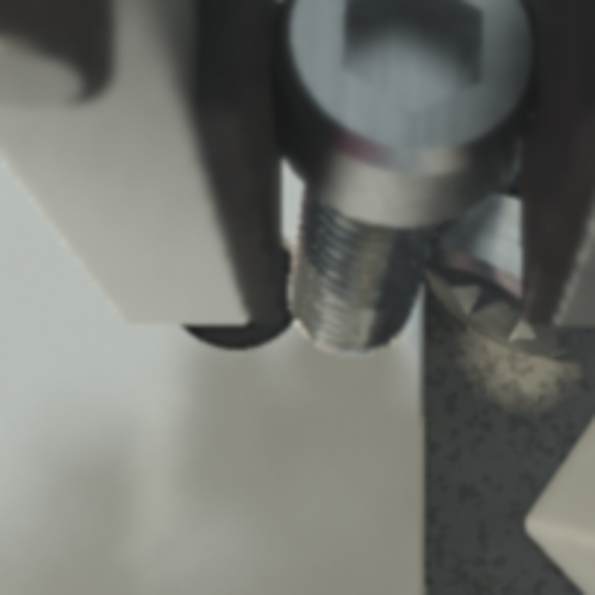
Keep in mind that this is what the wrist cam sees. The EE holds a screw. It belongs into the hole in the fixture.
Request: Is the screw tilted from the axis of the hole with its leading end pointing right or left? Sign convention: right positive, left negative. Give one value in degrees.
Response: -3
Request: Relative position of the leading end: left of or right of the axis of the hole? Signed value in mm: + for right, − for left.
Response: 9
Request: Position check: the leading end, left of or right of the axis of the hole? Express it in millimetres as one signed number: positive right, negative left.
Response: 9
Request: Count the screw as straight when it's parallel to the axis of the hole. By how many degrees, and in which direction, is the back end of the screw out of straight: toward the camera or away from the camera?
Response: 3°, away from the camera
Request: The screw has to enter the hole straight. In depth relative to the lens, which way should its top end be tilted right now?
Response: Toward the lens
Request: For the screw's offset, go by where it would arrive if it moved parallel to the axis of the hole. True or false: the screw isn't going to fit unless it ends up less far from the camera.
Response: False
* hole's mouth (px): (235, 283)
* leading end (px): (350, 299)
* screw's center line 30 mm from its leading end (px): (398, 99)
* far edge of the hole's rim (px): (236, 217)
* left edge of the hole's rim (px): (164, 281)
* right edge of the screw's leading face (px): (411, 302)
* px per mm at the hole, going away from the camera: 11.6
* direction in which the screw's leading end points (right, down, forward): [-0.15, 0.25, 0.96]
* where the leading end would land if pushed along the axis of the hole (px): (347, 328)
